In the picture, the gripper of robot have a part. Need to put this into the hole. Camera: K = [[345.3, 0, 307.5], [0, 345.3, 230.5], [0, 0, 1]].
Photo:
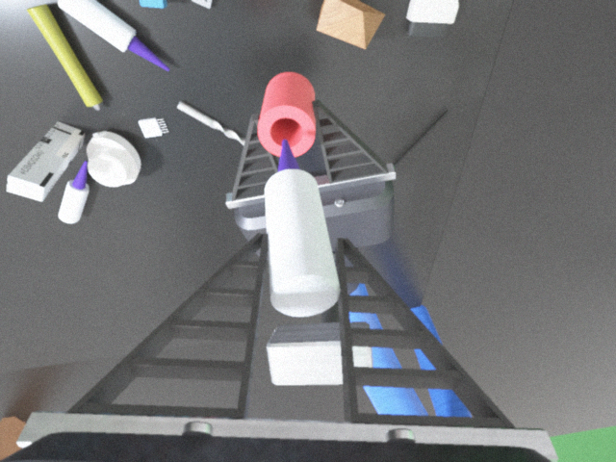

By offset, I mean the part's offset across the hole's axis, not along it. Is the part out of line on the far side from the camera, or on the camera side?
On the camera side, 1.6 mm.
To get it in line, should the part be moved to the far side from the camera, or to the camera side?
To the far side from the camera, 1.6 mm.
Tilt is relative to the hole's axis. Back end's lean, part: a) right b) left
a
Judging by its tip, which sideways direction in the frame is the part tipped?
Left
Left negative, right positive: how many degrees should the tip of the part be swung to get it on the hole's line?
7°
